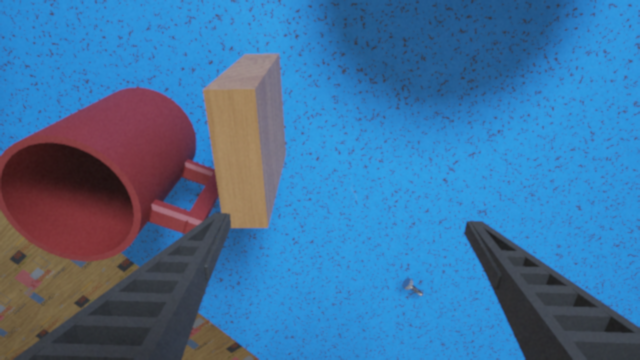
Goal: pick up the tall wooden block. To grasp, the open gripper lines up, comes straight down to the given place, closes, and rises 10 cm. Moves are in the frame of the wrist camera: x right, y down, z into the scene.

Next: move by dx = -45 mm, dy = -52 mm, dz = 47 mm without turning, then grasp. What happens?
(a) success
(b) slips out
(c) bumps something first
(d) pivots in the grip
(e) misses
a

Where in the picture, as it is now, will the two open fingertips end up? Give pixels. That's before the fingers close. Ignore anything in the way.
(158, 102) and (335, 108)

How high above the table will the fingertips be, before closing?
77 mm
